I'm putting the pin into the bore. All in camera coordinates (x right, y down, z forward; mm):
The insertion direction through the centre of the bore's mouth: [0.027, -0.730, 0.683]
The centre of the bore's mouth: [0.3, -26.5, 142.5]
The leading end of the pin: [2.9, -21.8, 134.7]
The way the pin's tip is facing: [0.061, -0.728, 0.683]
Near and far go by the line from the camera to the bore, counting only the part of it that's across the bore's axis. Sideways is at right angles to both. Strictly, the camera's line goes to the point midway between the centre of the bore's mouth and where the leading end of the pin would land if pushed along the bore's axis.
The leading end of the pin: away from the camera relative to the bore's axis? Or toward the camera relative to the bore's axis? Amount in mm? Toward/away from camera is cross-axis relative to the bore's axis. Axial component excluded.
toward, 2.5 mm

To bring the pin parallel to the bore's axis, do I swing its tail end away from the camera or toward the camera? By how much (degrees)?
0 deg

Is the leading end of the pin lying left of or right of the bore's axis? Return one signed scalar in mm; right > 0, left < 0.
2.8

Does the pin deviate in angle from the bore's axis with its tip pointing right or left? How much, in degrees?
right, 2 deg
